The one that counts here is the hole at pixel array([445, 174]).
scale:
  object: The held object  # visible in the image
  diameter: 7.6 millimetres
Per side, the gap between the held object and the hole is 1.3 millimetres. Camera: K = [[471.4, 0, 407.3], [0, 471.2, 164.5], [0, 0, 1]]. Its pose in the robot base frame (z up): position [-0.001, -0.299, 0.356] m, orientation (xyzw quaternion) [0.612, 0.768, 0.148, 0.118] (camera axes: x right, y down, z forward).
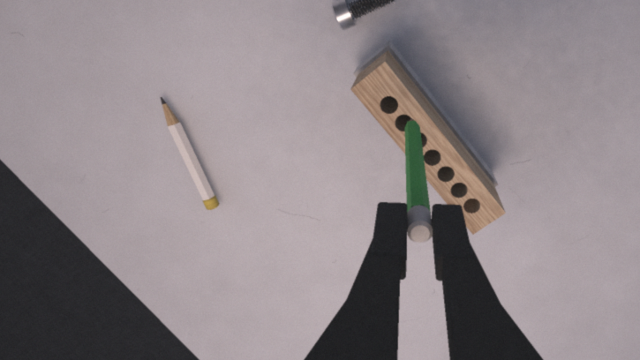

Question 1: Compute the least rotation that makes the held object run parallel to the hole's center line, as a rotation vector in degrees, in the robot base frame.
[1, 0, 0]

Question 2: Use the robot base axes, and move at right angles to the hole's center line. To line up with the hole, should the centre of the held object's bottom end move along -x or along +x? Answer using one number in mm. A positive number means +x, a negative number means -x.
34.4

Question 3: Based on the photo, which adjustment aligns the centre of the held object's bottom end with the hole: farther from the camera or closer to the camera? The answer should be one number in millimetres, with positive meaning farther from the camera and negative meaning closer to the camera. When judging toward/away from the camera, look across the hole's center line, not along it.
42.5

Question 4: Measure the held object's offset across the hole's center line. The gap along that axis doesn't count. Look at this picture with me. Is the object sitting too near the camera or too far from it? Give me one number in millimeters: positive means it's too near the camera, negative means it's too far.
+42.5 mm

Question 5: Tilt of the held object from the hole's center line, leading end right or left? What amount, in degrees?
1° left

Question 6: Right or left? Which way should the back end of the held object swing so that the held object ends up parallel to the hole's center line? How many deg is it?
1° left

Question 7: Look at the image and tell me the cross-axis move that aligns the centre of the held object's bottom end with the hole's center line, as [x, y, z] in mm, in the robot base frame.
[34.4, 29.1, 0.0]

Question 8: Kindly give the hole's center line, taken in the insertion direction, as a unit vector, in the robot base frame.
[0.00, 0.00, -1.00]

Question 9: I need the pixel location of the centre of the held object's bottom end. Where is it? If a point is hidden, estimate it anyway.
(411, 118)

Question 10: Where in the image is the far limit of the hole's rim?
(446, 181)

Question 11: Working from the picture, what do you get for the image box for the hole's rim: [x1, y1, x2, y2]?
[437, 166, 454, 182]

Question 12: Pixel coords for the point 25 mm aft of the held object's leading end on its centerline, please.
(412, 133)

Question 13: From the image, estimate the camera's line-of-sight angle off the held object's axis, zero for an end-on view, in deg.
16

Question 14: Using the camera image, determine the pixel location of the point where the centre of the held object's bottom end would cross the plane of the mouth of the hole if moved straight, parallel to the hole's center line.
(411, 109)
